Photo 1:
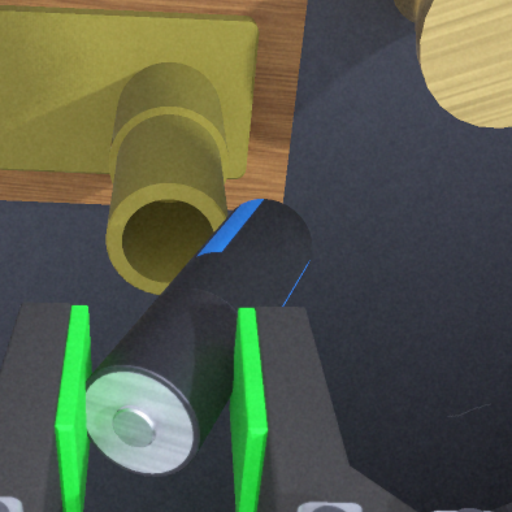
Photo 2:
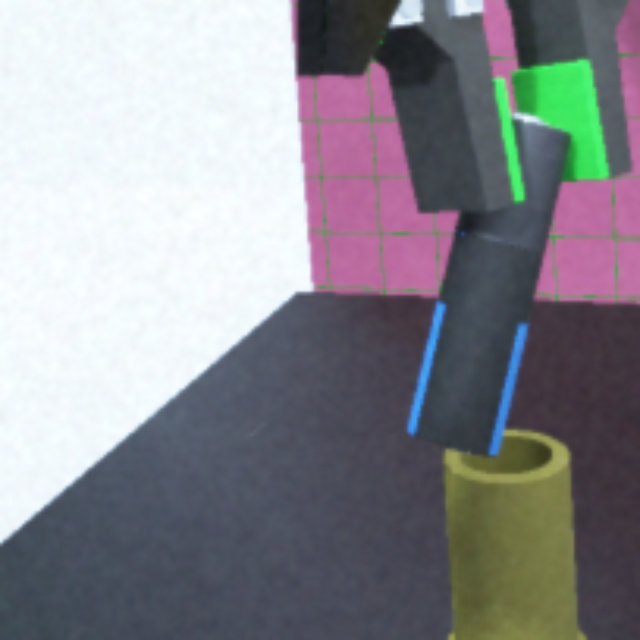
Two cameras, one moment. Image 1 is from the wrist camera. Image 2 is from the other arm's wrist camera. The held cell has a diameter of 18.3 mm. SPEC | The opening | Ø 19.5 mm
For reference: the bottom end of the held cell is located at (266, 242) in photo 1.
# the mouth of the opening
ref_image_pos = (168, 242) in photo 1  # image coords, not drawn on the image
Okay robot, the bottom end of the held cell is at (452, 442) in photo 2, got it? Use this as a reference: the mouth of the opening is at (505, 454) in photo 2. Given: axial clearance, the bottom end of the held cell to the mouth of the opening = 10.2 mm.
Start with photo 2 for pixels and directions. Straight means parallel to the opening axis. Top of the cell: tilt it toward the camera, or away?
Toward

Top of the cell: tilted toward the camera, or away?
Away
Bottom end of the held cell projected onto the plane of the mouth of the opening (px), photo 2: (455, 491)
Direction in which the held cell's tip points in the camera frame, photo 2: [-0.24, 0.97, -0.05]
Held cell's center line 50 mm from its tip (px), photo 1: (175, 369)
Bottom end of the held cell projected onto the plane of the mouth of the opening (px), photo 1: (262, 220)
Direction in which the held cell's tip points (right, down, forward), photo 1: [0.37, -0.46, 0.81]

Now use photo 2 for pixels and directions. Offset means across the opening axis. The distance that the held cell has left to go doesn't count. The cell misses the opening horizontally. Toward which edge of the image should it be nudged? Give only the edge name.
right

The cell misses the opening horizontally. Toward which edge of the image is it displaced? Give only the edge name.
left
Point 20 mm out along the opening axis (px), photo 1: (168, 289)

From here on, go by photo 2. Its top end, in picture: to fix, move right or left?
left
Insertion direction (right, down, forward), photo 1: [0.01, -0.52, 0.85]
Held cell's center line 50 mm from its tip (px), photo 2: (510, 195)

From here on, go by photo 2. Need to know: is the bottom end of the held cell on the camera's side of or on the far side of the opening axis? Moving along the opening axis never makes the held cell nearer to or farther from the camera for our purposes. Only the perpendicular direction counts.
Camera's side

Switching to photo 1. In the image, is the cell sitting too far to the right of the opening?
Yes
